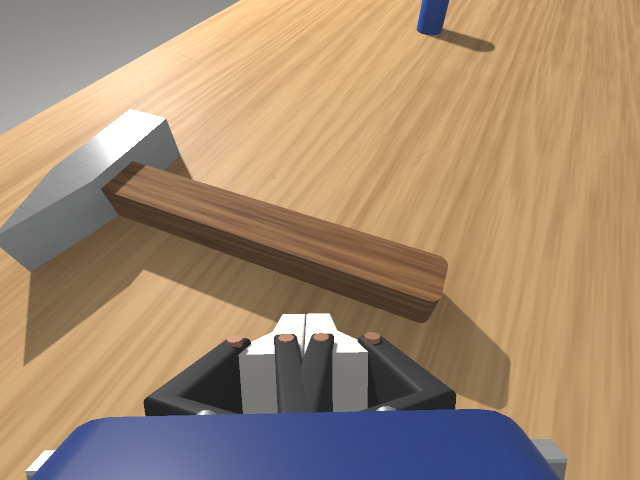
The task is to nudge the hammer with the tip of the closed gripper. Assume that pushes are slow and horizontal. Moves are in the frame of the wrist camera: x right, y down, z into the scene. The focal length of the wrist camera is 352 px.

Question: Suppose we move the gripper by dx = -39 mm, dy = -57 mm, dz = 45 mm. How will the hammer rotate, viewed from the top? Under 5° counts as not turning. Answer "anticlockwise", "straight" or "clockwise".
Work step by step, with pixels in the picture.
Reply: The push goes from (306, 339) to (231, 198).
In the picture, it goes mostly up.
The center of mass is at (122, 179). Projected to the push's height, it's at (119, 175).
The push's line passes right of the center of mass.
Pushing up, right of the center of mass, turns it counterclockwise.
Answer: anticlockwise
